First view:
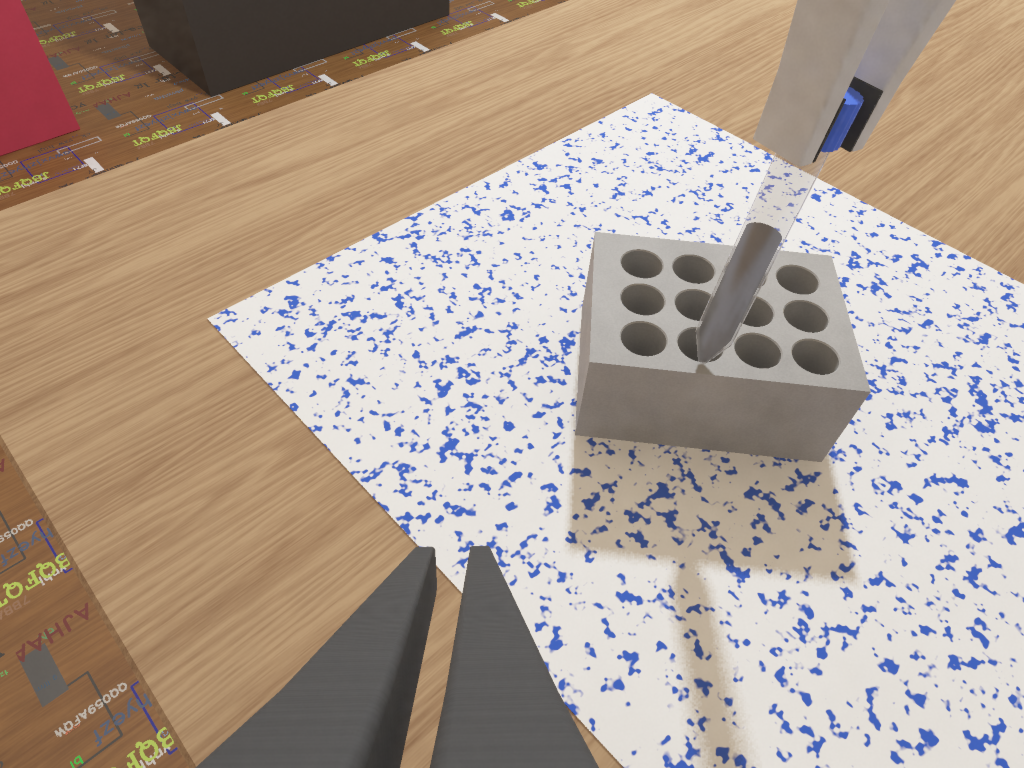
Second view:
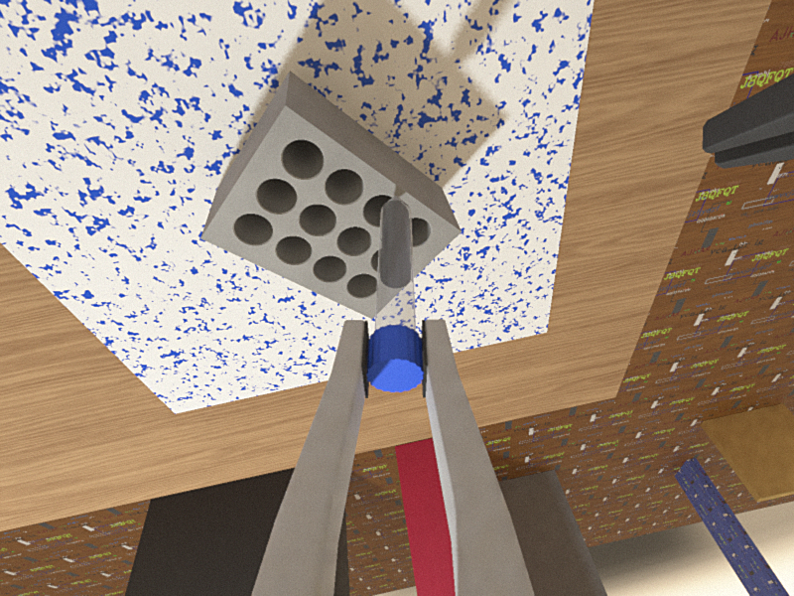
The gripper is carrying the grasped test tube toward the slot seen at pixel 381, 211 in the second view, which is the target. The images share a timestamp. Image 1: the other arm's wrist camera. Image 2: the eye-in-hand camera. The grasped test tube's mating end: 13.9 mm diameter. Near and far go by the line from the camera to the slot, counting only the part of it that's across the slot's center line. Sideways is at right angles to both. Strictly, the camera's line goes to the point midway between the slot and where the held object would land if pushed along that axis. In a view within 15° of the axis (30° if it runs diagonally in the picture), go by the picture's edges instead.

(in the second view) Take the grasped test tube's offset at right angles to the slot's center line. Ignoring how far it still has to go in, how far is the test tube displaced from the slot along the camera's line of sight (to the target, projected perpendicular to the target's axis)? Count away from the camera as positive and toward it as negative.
-5.8 mm

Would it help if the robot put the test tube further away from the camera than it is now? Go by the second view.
Yes

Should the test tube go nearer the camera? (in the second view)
No

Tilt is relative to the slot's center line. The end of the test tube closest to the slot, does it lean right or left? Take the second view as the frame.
It leans right.

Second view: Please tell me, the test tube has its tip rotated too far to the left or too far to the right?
Too far to the right.

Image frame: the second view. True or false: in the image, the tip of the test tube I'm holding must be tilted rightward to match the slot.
False

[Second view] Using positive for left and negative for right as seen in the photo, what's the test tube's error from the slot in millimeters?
-8.2 mm

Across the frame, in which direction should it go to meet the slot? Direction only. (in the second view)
left
